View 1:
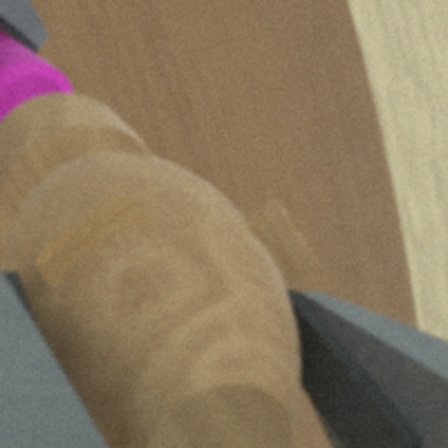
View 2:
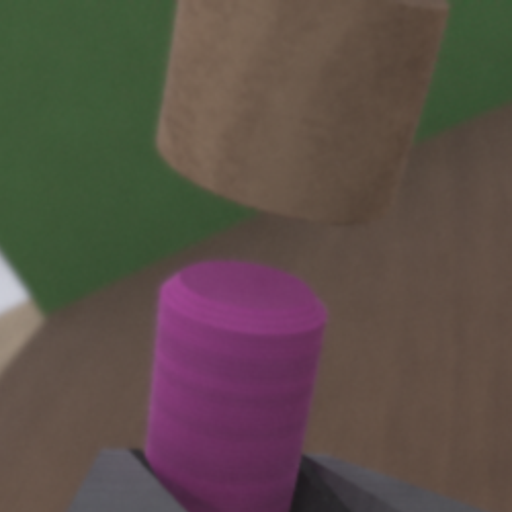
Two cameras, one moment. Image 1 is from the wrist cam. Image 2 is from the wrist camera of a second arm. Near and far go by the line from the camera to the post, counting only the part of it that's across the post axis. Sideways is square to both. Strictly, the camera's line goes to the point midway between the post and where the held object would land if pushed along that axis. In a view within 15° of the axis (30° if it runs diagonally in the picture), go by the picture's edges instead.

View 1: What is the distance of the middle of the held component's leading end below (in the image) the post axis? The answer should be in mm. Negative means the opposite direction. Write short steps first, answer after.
Leading end at [60, 168], post at [31, 114]
Gap along the axis ≈ 11.9 mm
Pushed straight on, it lands at [37, 146]
Its miss has a component of 32.5 px down in the image
Scale that way ≈ 5.26 px/mm
Offset = 32.5 / 5.26 = 6.2 mm
Answer: 6.2

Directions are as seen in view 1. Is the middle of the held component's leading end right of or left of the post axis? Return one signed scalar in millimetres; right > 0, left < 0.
1.6

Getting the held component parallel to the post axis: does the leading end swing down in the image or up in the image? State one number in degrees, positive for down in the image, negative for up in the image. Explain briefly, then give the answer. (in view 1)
Leading end at [60, 168]
50 mm back along its center line: [128, 284]
If it were straight, that would be at [194, 304]
The difference has a component of 21.2 px up in the image
At about 7.21 px/mm, that's 21.2 / 7.21 = 2.9 mm
Its tail end leans asin(2.9 / 50) = 3° that way, so its leading end points down in the image
Answer: -3
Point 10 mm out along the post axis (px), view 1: [50, 131]
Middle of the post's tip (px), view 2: [246, 283]
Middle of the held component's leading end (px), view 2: [276, 167]
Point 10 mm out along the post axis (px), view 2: [255, 194]
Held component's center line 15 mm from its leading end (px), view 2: [304, 40]
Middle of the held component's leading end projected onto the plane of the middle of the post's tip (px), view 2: [265, 268]

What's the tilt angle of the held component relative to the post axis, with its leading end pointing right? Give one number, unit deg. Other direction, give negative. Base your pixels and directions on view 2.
-7

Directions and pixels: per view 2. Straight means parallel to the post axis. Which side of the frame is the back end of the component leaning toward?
Right

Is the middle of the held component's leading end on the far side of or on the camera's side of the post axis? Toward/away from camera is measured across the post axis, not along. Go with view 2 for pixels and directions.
Far side

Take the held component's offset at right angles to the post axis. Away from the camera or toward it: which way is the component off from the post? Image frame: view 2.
away
